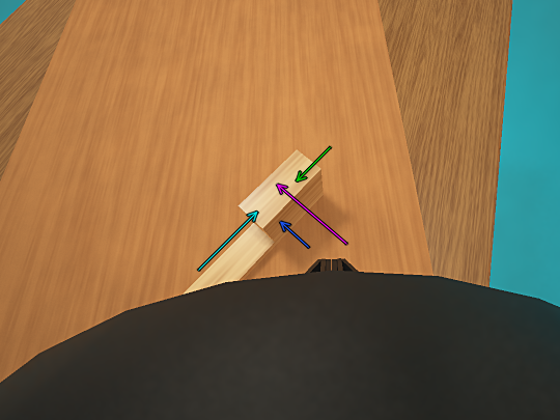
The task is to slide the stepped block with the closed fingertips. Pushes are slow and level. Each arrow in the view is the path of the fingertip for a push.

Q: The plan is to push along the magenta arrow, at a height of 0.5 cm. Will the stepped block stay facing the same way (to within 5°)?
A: No
